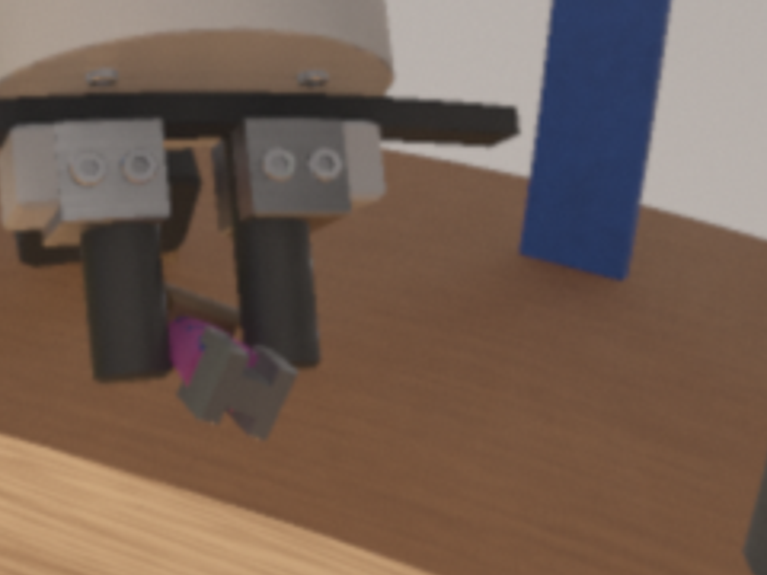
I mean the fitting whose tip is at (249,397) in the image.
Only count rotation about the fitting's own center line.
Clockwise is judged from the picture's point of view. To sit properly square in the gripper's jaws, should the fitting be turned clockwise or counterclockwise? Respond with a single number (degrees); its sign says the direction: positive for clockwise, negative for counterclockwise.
-23

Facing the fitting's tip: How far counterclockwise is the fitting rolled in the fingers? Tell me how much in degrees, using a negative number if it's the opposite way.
-23

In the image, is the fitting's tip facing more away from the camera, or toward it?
toward
